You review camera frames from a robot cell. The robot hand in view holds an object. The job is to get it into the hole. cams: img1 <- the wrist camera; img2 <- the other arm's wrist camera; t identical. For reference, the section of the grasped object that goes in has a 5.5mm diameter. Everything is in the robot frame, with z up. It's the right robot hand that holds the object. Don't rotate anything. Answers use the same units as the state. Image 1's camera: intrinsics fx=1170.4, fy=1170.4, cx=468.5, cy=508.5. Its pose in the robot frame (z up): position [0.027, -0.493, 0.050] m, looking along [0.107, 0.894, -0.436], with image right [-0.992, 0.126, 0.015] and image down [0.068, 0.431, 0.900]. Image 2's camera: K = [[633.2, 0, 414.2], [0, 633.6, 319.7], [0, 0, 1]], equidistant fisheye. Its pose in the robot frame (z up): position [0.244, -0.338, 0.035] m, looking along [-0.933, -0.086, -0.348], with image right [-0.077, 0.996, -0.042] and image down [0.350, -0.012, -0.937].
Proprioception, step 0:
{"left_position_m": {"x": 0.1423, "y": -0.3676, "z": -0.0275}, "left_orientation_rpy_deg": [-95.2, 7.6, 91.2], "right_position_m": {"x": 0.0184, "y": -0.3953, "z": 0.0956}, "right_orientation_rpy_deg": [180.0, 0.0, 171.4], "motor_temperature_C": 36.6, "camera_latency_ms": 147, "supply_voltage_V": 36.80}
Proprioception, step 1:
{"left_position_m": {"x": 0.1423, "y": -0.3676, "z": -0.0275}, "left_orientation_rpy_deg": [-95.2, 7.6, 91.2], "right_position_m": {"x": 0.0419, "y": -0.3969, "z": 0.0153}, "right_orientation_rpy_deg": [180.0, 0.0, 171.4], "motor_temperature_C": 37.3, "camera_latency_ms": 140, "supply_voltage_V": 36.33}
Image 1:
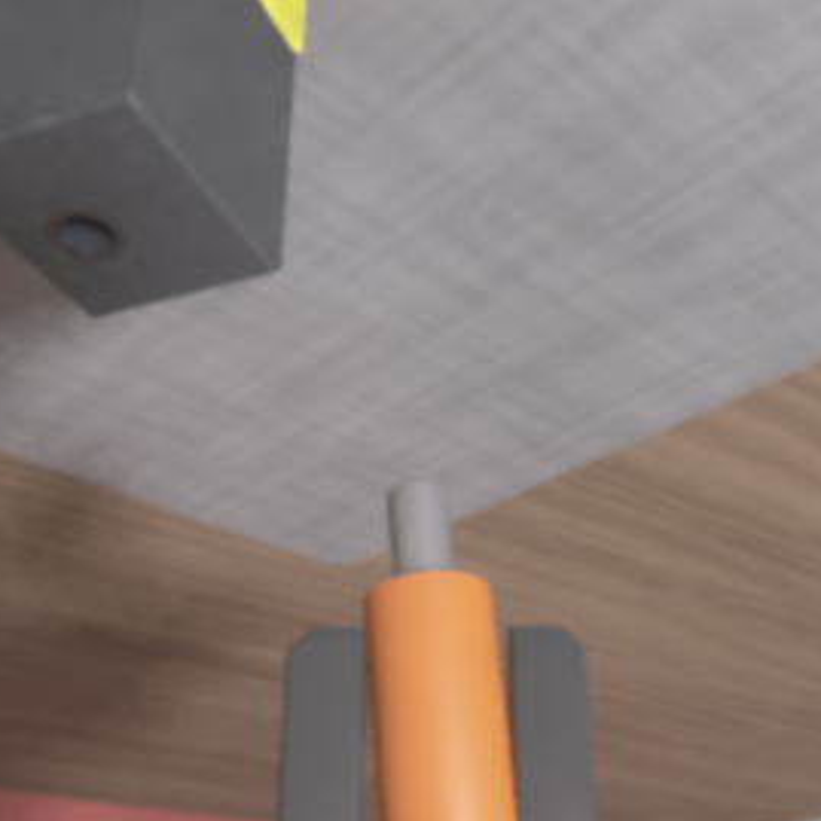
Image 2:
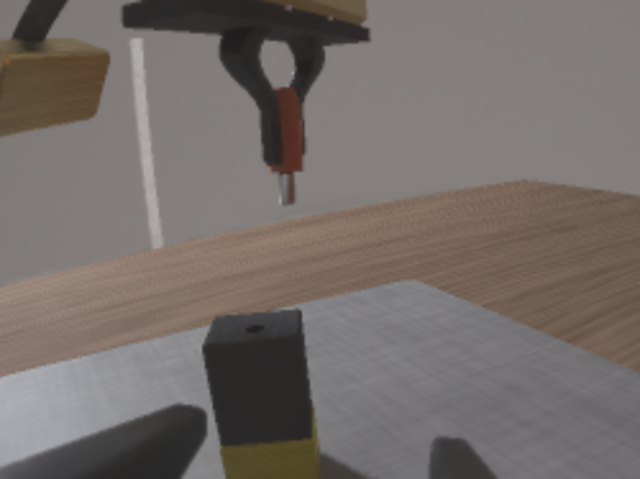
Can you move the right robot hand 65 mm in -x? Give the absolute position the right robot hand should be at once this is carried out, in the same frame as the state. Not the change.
{"x": -0.0231, "y": -0.3969, "z": 0.0153}
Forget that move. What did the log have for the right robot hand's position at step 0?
{"x": 0.0184, "y": -0.3953, "z": 0.0956}
